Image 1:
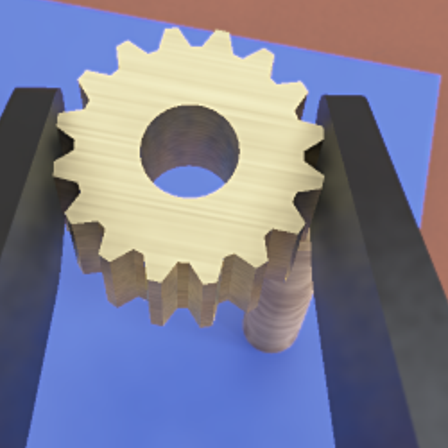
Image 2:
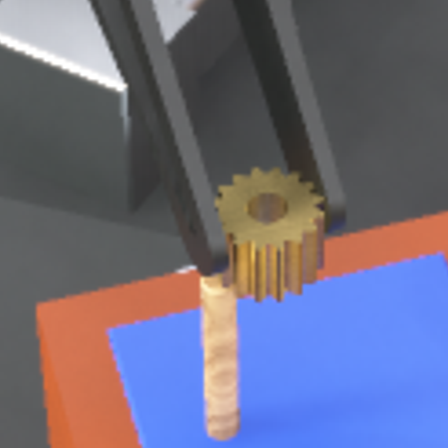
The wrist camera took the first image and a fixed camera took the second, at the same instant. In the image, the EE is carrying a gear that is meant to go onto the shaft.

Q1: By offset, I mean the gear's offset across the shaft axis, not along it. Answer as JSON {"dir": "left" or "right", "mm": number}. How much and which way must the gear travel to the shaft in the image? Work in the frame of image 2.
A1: {"dir": "left", "mm": 9.0}
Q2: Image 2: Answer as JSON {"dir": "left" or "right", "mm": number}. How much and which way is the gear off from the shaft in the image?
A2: {"dir": "right", "mm": 9.0}
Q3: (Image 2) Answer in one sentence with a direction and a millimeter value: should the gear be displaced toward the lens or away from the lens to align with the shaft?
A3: It should be displaced 3.9 mm toward the lens.
